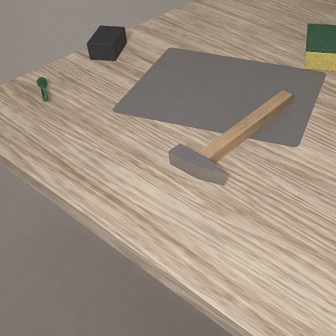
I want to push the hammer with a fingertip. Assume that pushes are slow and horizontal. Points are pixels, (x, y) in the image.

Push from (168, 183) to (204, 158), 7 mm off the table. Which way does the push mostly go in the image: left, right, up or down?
right

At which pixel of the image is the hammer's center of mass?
(201, 158)

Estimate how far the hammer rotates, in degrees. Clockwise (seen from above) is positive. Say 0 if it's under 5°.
0
